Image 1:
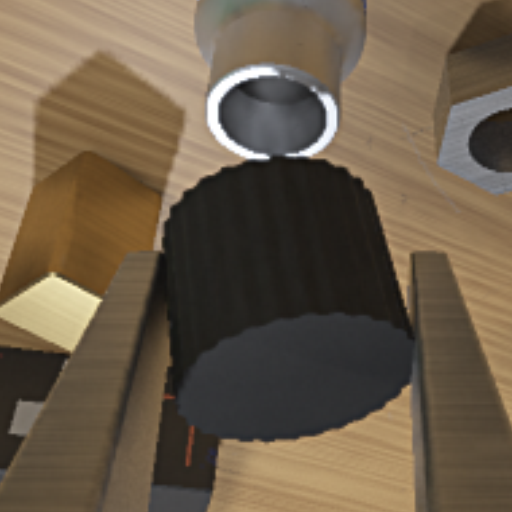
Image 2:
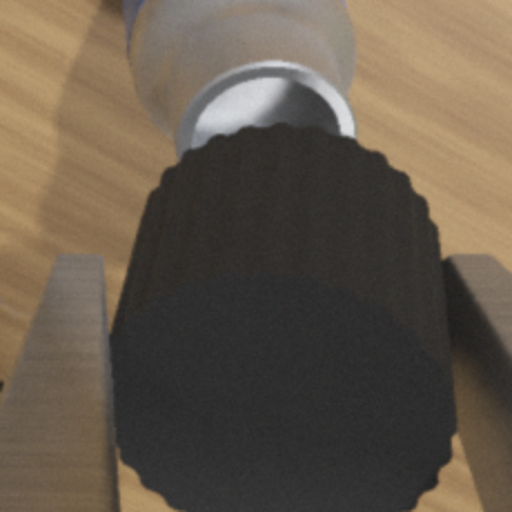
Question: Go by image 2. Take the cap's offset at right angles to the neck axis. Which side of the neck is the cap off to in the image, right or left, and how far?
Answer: Left, 0.9 mm

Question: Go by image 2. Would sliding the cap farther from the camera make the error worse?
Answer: No

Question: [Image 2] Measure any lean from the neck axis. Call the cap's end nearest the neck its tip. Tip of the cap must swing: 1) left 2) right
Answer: 1

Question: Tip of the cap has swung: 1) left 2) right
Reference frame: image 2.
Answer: 2
